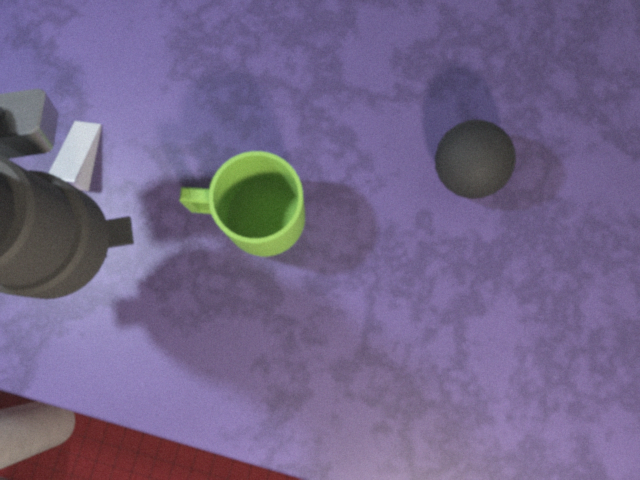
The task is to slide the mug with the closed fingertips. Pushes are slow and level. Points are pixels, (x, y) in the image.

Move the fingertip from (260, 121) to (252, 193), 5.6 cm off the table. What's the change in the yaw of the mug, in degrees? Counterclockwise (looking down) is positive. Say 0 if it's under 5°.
0

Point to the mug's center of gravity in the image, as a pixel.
(254, 208)
